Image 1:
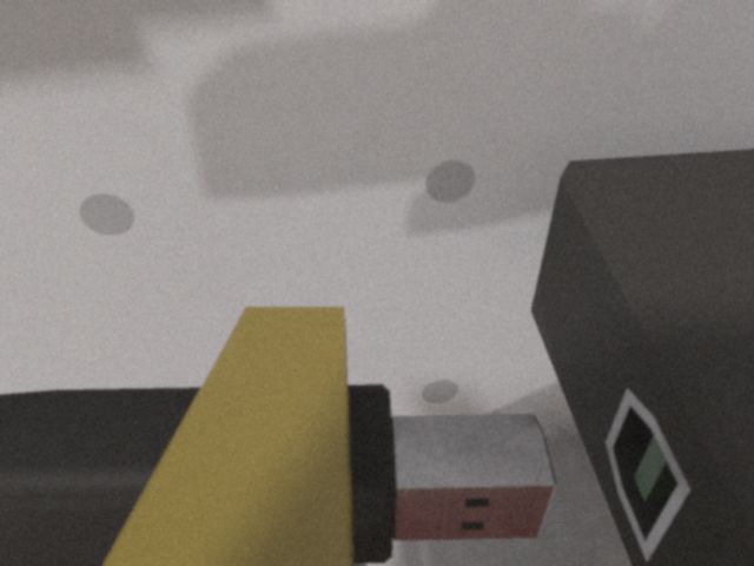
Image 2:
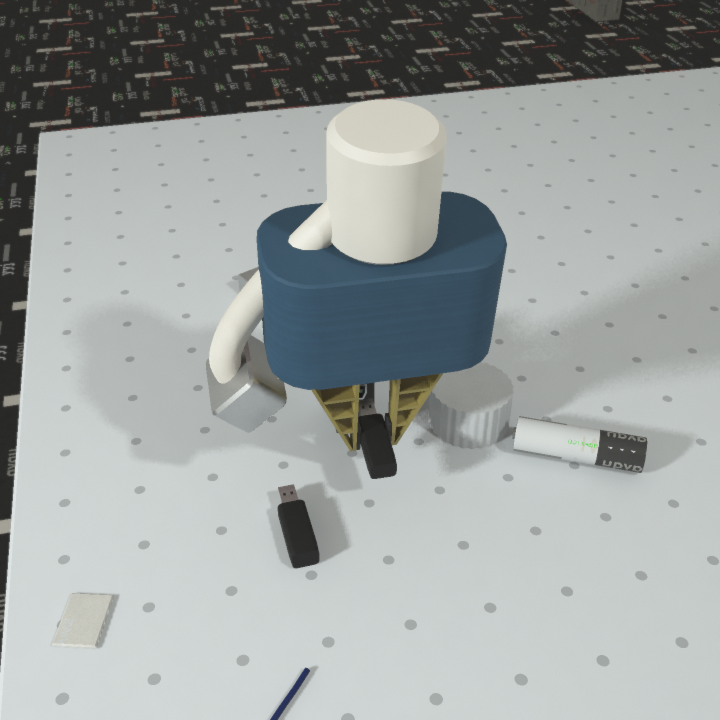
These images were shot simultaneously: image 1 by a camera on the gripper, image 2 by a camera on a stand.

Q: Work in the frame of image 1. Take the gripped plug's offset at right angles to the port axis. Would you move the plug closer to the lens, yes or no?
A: Yes

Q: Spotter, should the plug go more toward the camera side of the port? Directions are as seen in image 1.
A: Yes

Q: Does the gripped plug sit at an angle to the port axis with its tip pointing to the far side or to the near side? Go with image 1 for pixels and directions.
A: near side
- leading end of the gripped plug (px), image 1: (539, 471)
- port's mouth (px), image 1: (640, 468)
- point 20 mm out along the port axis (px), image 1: (382, 495)
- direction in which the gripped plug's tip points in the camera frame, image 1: [1.00, -0.01, 0.02]
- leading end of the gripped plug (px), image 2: (364, 403)
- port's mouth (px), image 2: (356, 392)
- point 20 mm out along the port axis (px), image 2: (364, 418)
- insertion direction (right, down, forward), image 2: [-0.21, -0.60, 0.77]
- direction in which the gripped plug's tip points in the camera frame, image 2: [-0.21, -0.67, 0.71]
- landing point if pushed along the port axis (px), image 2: (361, 395)
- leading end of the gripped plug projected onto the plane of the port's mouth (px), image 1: (622, 462)

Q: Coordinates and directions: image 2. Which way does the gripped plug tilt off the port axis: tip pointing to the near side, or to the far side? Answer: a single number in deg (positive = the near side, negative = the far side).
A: 5

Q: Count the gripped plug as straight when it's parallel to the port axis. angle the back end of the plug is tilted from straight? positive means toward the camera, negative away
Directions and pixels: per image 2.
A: -5°
